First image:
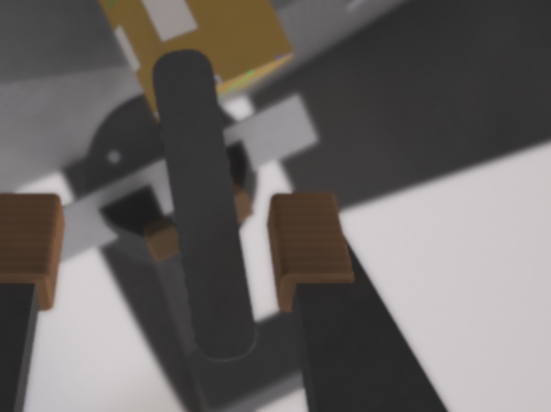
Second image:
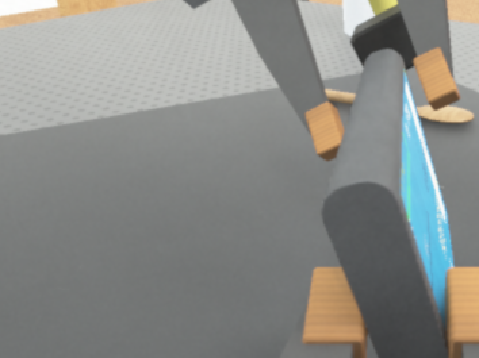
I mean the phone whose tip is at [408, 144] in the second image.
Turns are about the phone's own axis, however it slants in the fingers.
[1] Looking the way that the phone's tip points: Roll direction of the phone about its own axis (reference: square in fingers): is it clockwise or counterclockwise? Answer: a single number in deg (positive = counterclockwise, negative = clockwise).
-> 17

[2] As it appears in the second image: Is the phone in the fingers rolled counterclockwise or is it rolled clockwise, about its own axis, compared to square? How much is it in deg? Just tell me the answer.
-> counterclockwise, 17°

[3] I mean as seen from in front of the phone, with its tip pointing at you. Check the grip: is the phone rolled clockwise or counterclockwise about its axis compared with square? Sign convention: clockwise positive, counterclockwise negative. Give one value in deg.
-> 17

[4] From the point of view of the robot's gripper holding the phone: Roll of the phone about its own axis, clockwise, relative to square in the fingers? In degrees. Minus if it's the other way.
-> -17
